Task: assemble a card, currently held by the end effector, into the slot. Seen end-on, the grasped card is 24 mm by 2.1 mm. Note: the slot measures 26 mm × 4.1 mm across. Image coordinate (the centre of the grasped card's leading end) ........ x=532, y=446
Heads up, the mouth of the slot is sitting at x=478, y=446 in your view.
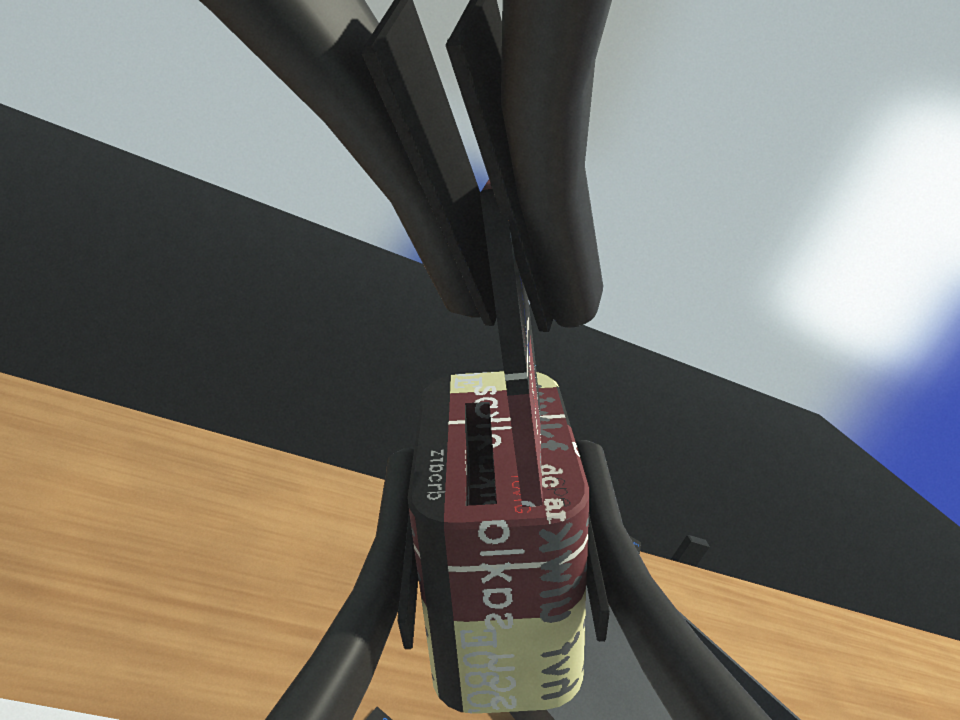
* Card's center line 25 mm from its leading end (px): x=507, y=243
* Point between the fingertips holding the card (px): x=524, y=304
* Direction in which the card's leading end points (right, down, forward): [0.14, 0.92, 0.38]
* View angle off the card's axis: 59 degrees
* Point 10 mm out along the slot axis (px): x=474, y=387
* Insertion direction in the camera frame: [0.05, 0.90, 0.44]
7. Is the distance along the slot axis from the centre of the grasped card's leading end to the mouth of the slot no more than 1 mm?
No
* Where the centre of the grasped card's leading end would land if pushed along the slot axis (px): x=533, y=501
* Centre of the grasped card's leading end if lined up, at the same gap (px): x=475, y=397
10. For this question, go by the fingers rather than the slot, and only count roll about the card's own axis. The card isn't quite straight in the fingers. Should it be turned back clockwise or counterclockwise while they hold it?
It should be turned back clockwise, 19 degrees.
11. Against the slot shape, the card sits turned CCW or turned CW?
CW
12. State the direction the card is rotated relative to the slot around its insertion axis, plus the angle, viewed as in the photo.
clockwise, 6°
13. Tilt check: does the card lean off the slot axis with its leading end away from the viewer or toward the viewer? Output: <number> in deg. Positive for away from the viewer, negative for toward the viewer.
-4
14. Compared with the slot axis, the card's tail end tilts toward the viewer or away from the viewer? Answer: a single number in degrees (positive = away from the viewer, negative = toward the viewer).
4
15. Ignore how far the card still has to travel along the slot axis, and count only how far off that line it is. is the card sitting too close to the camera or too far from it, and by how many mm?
too close to the camera, 12.6 mm
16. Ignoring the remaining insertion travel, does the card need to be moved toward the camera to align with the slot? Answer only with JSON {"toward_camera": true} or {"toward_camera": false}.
{"toward_camera": false}
